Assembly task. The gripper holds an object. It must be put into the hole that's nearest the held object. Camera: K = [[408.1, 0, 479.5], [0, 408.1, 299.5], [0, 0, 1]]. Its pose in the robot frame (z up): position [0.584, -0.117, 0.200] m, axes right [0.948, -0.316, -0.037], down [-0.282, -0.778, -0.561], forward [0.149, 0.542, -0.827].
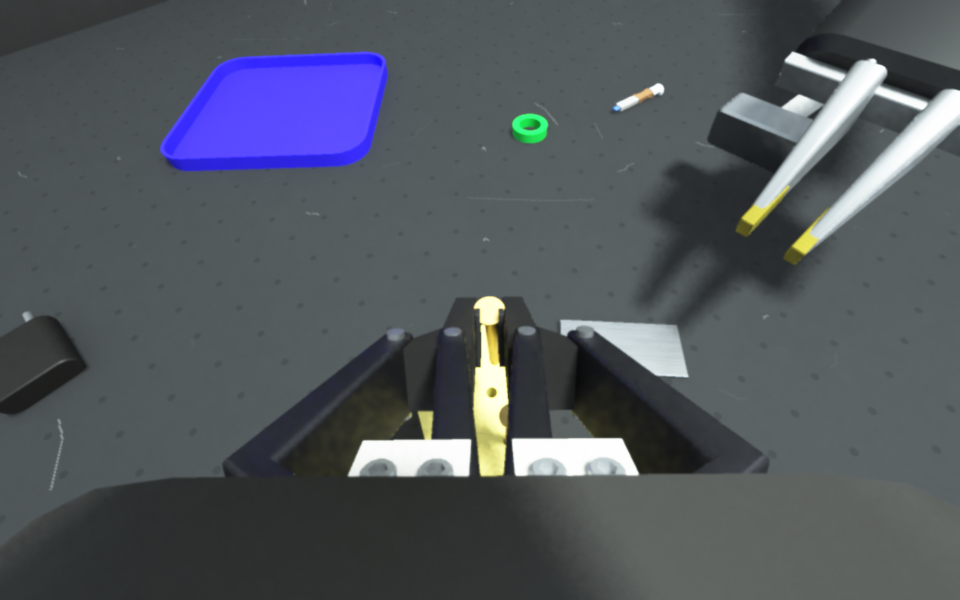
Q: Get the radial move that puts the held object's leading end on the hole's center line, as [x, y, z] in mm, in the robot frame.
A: [-2.5, -1.6, 0.0]
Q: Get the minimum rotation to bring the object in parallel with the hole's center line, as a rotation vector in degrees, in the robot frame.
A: [-5, 4, 0]
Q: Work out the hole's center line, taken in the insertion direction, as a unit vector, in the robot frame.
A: [0.00, 0.00, -1.00]
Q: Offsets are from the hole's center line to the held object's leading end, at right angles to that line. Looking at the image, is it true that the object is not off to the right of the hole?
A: No
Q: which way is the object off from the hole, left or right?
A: right
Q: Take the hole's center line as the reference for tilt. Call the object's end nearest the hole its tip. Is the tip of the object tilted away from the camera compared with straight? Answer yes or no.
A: yes
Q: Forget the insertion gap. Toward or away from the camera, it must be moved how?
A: Toward the camera
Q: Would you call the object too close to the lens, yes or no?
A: No
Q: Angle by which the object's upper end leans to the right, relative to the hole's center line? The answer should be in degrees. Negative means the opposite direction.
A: -2
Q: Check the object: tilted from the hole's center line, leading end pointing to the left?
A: no
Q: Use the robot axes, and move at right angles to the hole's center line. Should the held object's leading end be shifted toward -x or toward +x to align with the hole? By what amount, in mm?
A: -x, 2.5 mm
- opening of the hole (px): (491, 392)
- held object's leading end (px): (495, 365)
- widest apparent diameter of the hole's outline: 12 px
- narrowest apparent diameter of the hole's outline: 11 px
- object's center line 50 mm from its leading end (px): (489, 314)
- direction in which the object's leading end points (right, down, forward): [0.07, 0.48, 0.88]
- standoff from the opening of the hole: 25.5 mm
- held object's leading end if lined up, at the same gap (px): (490, 370)
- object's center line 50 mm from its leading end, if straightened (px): (494, 301)
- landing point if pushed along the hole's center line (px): (495, 387)
